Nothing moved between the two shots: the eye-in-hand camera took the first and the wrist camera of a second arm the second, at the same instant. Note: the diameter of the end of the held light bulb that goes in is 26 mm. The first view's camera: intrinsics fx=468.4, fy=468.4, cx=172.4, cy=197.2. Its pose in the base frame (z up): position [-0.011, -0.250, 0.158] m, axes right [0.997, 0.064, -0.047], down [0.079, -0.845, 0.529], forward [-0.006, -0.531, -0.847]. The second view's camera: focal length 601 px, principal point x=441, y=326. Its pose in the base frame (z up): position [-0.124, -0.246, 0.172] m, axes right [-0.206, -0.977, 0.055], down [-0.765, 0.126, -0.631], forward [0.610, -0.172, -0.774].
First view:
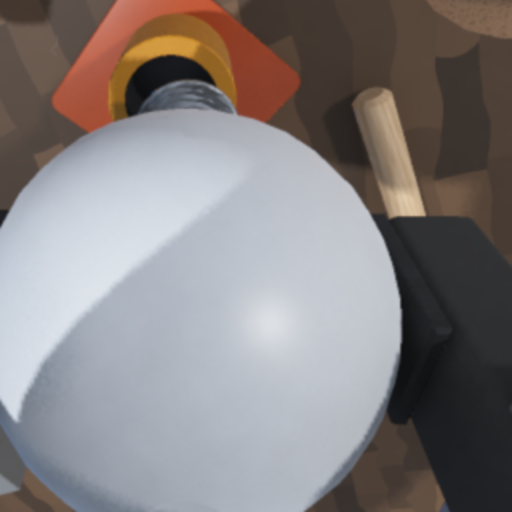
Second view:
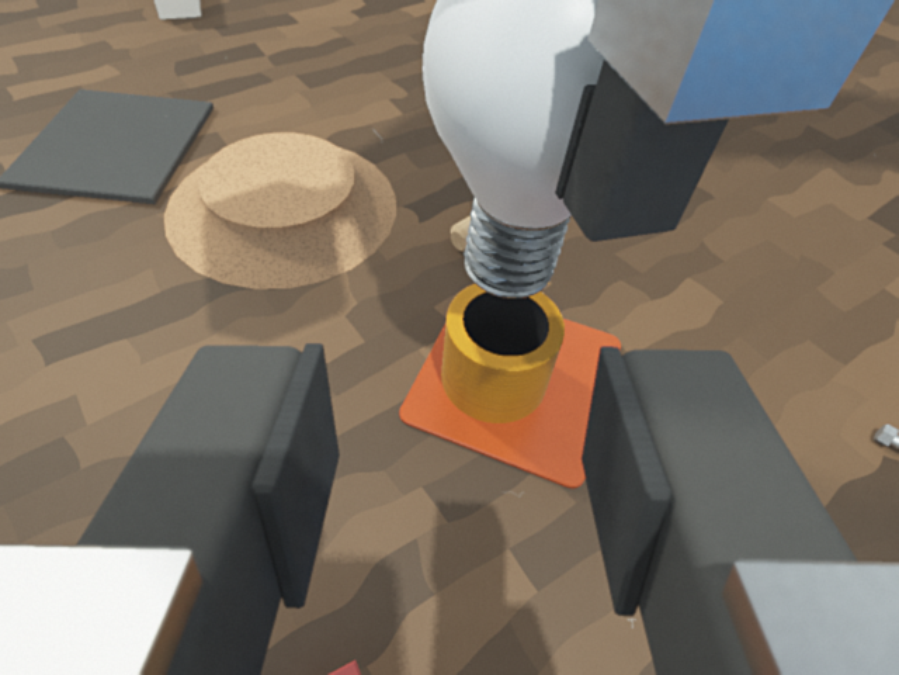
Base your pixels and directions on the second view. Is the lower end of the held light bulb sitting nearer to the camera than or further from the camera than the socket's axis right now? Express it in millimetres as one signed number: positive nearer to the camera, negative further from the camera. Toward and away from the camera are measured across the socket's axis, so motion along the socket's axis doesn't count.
-4.3
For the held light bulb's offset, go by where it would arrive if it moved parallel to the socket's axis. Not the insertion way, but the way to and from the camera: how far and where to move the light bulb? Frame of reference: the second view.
4.3 mm closer to the camera
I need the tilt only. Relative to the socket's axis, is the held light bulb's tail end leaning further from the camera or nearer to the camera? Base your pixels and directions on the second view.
further
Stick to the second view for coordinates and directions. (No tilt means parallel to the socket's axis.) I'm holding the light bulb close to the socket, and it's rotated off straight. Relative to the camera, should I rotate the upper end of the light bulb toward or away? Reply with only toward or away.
toward
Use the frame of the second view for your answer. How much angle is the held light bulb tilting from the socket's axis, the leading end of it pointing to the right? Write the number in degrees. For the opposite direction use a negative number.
-1
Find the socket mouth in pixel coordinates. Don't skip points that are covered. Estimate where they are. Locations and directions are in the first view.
x=171, y=102
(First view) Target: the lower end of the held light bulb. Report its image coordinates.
x=188, y=127
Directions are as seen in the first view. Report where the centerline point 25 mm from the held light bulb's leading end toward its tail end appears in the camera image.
x=187, y=180
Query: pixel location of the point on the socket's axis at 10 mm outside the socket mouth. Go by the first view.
x=169, y=115
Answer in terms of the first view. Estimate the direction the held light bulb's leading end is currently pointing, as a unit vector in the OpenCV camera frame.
[0.03, -0.56, 0.83]
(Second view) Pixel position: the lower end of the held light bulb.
x=507, y=268
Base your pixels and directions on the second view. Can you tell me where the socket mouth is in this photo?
x=505, y=321
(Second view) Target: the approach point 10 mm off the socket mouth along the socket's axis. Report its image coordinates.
x=510, y=299
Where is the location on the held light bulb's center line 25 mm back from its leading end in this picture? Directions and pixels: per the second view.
x=523, y=197
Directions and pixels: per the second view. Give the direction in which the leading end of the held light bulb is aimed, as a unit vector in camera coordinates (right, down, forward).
[-0.08, 0.65, 0.76]
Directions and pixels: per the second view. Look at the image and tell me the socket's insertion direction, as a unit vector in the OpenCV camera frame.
[-0.05, 0.63, 0.77]
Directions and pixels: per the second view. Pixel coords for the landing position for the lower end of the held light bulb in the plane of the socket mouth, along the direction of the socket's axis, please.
x=499, y=309
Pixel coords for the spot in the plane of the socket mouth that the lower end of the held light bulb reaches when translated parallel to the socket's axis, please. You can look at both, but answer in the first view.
x=189, y=101
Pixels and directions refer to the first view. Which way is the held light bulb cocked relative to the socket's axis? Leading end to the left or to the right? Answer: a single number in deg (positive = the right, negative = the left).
-1
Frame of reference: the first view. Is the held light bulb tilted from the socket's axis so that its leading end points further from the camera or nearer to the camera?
nearer
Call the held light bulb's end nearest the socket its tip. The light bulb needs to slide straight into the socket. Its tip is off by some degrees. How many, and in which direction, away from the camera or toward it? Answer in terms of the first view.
2 degrees, toward the camera.
